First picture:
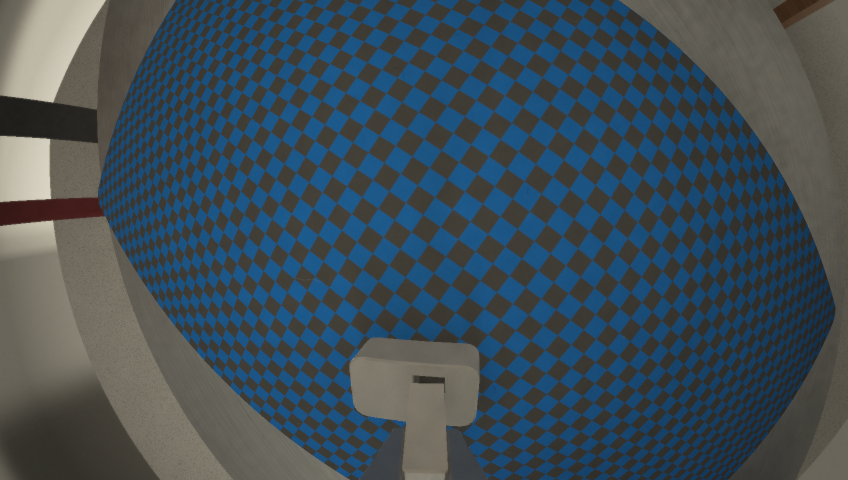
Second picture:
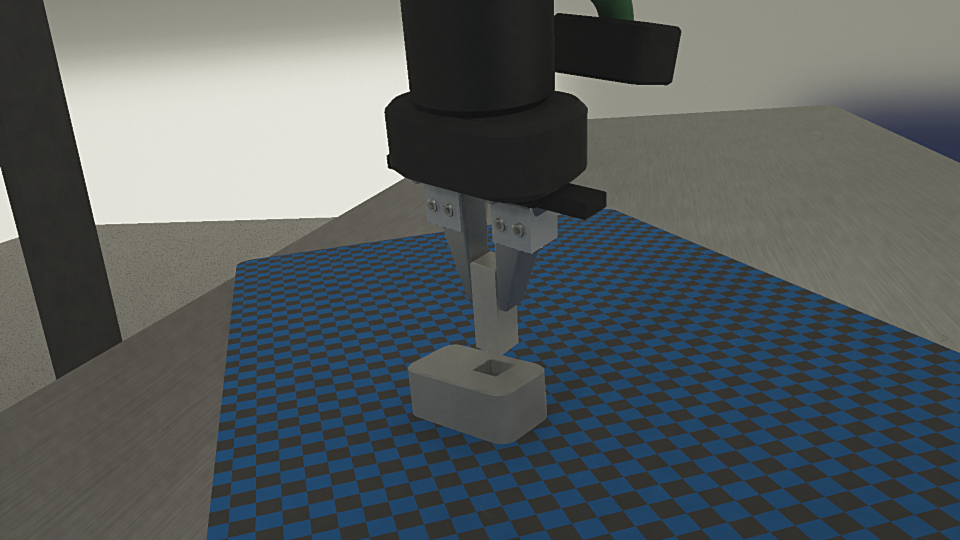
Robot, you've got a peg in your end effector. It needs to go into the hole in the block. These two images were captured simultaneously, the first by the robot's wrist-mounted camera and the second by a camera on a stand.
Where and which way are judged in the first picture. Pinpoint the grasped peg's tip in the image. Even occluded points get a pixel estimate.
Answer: (426, 394)
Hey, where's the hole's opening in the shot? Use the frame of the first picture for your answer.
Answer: (428, 389)
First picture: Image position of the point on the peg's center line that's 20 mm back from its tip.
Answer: (425, 434)
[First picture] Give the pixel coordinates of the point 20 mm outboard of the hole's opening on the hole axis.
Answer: (419, 421)
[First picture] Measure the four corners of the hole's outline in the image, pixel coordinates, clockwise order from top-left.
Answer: (413, 375), (444, 378), (443, 403), (413, 400)
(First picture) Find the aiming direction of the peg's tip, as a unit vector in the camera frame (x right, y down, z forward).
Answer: [0.02, -0.23, 0.97]
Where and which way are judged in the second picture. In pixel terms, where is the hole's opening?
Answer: (493, 367)
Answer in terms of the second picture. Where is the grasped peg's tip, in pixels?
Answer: (497, 346)
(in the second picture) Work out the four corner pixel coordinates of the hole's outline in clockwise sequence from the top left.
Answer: (471, 369), (491, 358), (514, 364), (495, 376)
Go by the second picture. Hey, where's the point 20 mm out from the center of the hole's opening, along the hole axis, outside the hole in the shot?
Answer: (489, 319)
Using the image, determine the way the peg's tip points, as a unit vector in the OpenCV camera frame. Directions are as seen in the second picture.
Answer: [0.06, 0.88, 0.47]
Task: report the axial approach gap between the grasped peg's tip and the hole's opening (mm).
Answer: 7.7
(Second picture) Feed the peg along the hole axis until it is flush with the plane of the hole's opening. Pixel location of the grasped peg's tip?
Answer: (498, 364)
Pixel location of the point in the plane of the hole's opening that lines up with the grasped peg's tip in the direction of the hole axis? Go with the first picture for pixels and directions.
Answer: (429, 383)
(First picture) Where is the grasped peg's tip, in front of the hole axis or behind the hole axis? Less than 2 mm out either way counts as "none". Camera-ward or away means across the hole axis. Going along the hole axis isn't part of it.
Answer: in front
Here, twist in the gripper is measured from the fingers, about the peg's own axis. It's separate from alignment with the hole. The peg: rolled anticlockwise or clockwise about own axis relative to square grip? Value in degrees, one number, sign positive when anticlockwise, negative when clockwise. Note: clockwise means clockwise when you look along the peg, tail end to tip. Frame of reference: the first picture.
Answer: 0
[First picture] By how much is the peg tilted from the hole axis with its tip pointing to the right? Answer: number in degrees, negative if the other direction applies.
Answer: -9
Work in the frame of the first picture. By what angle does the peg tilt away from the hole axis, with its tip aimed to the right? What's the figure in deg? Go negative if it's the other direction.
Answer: -9
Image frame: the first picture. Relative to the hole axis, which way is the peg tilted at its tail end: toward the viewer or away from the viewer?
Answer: away
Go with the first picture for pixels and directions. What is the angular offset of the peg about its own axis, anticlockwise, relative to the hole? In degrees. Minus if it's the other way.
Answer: -1
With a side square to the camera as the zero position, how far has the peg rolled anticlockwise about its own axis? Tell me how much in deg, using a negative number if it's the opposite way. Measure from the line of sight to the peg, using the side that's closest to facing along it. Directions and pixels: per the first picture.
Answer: 0
